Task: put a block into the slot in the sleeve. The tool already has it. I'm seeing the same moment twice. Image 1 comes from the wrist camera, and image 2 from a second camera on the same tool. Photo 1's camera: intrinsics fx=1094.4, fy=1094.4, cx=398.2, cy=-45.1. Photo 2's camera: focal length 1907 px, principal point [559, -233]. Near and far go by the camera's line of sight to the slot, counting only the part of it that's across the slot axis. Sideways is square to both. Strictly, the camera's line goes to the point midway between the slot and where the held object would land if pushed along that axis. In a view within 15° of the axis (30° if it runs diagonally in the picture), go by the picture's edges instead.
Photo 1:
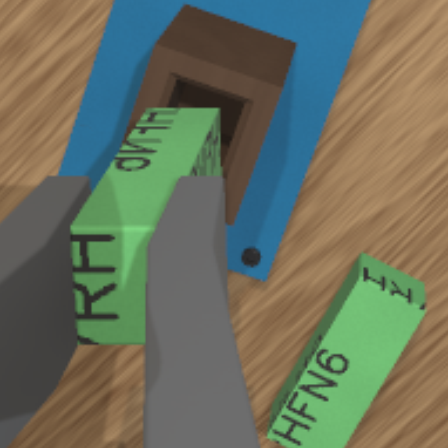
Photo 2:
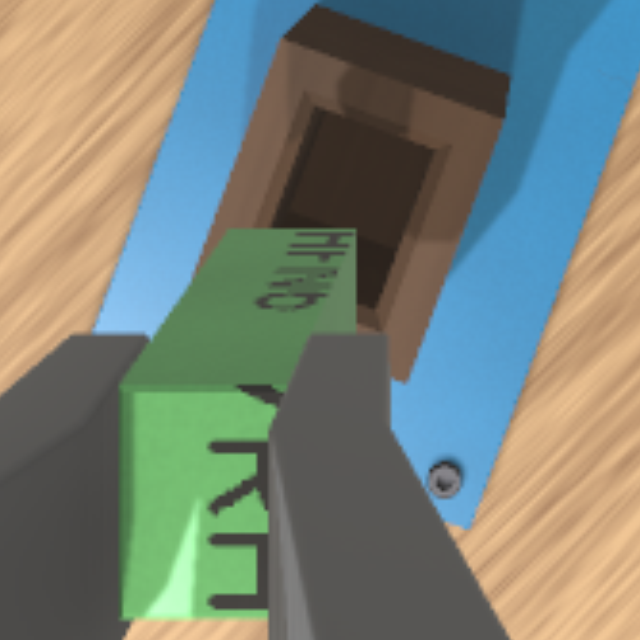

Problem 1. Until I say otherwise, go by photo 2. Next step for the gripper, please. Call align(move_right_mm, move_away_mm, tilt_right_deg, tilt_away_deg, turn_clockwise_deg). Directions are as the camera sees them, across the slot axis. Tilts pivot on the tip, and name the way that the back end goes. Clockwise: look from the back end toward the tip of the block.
align(0.0, -6.2, 0, 0, 20)
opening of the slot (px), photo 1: [194, 136]
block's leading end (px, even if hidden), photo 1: [185, 153]
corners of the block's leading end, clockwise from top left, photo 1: [150, 109], [217, 109], [220, 197], [154, 197]
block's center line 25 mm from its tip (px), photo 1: [157, 211]
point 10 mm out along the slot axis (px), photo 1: [185, 155]
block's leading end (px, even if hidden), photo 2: [293, 314]
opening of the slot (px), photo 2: [343, 211]
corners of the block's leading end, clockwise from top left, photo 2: [234, 230], [353, 230], [353, 398], [234, 398]
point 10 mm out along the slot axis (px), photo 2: [333, 232]
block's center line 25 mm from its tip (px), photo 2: [255, 395]
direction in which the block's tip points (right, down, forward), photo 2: [0.00, -0.01, 1.00]
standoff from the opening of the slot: 22.7 mm
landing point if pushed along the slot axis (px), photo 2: [321, 258]
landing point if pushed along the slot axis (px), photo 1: [206, 111]
